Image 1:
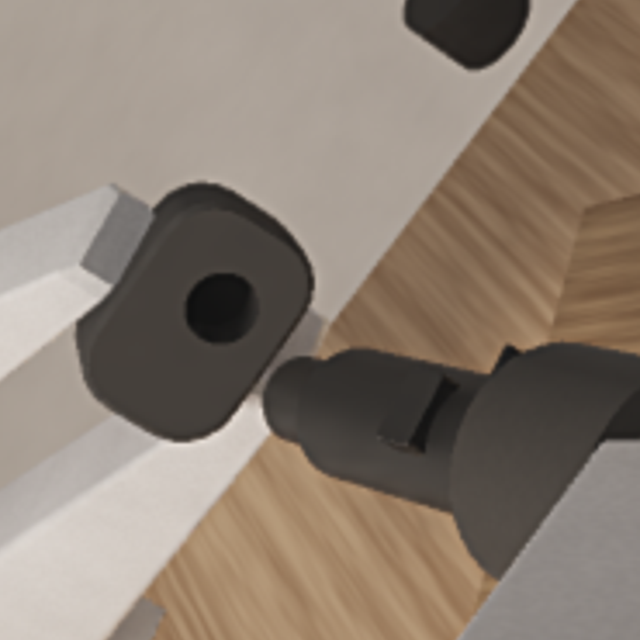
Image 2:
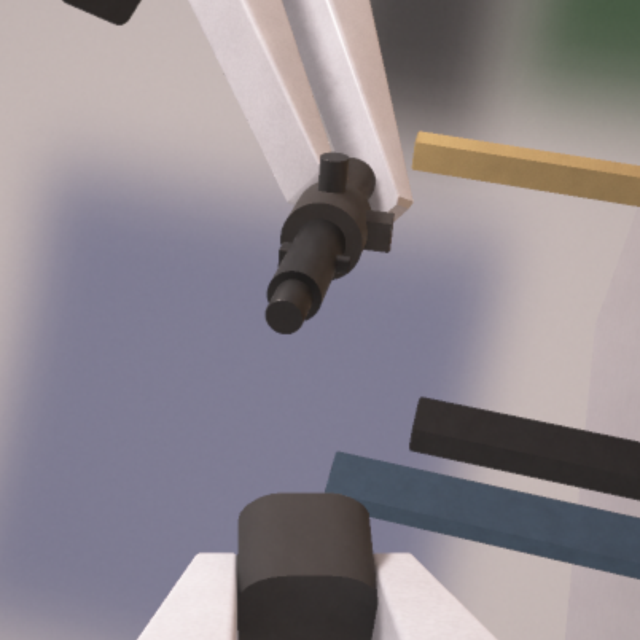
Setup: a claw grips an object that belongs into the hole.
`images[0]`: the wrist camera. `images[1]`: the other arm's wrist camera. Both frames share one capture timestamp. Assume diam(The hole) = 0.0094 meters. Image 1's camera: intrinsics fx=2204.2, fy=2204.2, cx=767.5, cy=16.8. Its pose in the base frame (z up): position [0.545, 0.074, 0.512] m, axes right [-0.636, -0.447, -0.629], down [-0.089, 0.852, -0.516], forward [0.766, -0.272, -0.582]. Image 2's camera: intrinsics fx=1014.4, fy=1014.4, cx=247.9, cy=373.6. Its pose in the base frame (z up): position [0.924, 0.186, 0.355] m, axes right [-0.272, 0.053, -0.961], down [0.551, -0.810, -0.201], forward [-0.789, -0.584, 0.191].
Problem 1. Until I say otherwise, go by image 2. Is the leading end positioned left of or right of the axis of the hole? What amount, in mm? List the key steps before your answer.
Leading end at (283, 317), hole at (308, 553)
Gap along the axis ≈ 63.6 mm
Pushed straight in, it lands at (292, 567)
Its miss has a component of 15.9 px left
Scale that way ≈ 5.8 px/mm
Offset = 15.9 / 5.8 = 2.7 mm
Answer: 2.7 mm left

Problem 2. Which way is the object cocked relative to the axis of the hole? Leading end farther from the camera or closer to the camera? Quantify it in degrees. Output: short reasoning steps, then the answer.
Leading end at (283, 317)
50 mm back along its center line: (325, 233)
If it were straight, that would be at (279, 181)
The difference has a component of 45.9 px farther from the camera
At about 3.17 px/mm, that's 45.9 / 3.17 = 14.5 mm
Its back end leans asin(14.5 / 50) = 17° that way, so its leading end points closer to the camera
Answer: 17° closer

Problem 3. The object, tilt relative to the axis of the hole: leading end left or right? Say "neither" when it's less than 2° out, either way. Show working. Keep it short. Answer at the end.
Leading end at (283, 317)
50 mm back along its center line: (325, 233)
If it were straight, that would be at (279, 181)
The difference has a component of 44.7 px right
At about 3.92 px/mm, that's 44.7 / 3.92 = 11.4 mm
Its back end leans asin(11.4 / 50) = 13° that way, so its leading end points left
Answer: left

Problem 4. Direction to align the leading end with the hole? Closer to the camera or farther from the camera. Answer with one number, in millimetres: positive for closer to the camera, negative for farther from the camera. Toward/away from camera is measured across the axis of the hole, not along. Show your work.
Image 2: leading end at (283, 317), hole at (308, 553)
Image 1: leading end at (298, 398), hole at (222, 308)
Let g be the gap along the axis, d the offset away from image 2's camera, and s the offset to the right in image 2
s ≈ -2.7 mm
In image 2 it looks 50.7 mm out along the axis: 0.83 g - 0.55 d - 0.01 s = 50.7
In image 1 it looks 2.5 mm across the axis (right is positive): 0.9 d + 0.43 s = 2.5
Solving: g = 63.7 mm, d = 4.1 mm
Answer: 4.1
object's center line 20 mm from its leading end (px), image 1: (405, 426)
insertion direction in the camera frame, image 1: [-0.34, -0.10, 0.93]
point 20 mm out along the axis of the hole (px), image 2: (303, 462)
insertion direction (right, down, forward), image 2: [0.00, 0.72, -0.69]
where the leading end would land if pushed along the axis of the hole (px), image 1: (225, 270)
